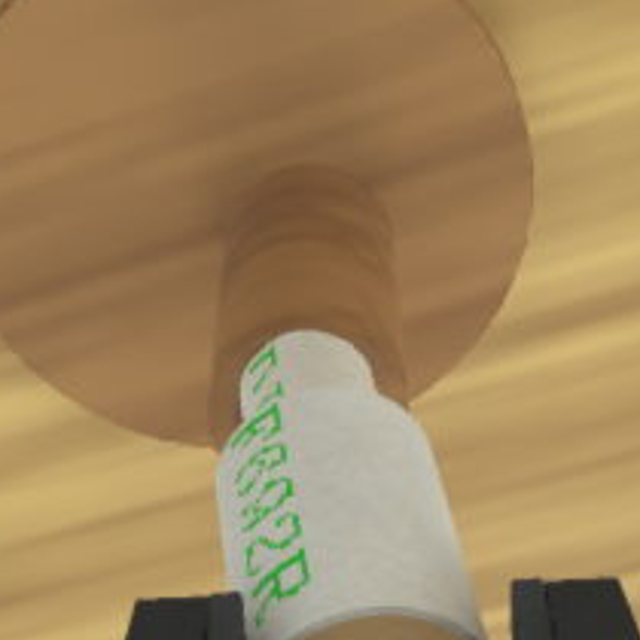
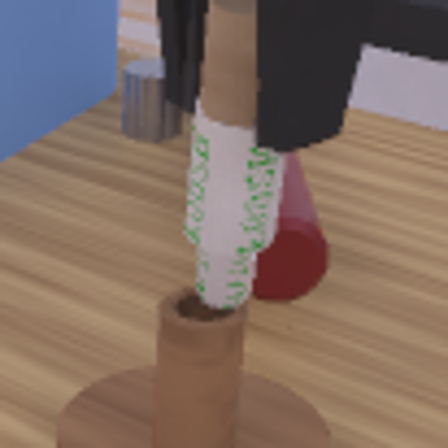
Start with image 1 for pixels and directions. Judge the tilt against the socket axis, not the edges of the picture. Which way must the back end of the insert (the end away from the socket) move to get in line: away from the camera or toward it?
Toward it
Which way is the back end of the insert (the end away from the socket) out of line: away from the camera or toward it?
Away from the camera
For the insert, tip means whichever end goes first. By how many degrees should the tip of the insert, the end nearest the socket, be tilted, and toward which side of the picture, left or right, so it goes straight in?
6.8° to the right
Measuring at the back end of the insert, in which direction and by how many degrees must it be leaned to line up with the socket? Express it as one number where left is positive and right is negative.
+6.8°
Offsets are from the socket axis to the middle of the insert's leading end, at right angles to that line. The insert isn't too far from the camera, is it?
No, it isn't.
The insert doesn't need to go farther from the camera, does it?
Yes, it does.
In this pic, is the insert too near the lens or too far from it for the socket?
Too near
